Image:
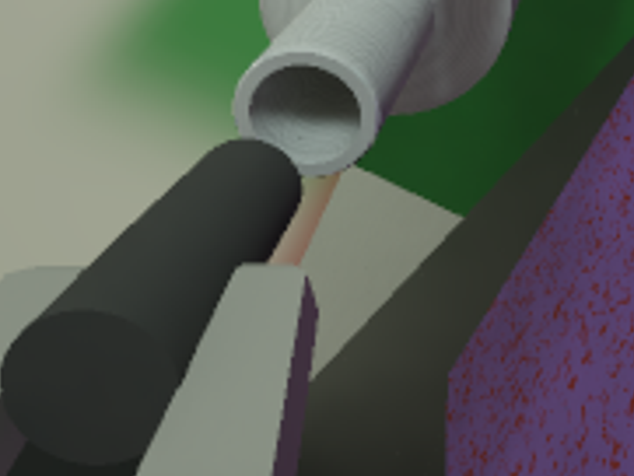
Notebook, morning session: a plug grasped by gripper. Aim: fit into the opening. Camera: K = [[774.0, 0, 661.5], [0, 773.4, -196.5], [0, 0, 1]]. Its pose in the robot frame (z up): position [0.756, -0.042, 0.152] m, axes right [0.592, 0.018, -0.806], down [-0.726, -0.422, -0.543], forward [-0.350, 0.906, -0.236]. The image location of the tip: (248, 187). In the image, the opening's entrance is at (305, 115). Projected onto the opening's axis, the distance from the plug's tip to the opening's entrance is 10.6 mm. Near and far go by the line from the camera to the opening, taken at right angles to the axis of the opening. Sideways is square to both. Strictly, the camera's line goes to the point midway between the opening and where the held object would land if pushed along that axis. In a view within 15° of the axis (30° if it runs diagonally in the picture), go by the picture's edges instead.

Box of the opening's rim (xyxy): [249, 65, 361, 163]
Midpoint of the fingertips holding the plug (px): (172, 282)
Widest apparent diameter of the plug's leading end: 109 px
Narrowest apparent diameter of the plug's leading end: 96 px
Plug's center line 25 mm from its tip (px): (102, 373)
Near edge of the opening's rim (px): (334, 74)
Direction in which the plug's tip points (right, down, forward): [-0.02, -0.15, 0.99]
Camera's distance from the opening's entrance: 11.9 cm
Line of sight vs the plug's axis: 41°
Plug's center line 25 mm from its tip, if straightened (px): (104, 387)
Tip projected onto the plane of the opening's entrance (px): (289, 131)

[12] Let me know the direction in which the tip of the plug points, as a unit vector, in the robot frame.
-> [-0.25, 0.96, -0.13]

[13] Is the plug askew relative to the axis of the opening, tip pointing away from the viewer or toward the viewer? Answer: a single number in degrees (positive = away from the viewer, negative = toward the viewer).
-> +3

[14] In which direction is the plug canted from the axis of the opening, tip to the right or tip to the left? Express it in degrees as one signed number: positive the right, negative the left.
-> +2

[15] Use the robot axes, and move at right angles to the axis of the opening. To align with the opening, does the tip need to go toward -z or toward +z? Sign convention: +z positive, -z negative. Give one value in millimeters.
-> -0.5

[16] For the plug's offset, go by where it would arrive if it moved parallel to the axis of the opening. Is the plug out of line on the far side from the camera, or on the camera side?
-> On the far side from the camera, 3.3 mm.

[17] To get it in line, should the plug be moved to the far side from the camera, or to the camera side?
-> To the camera side, 3.3 mm.
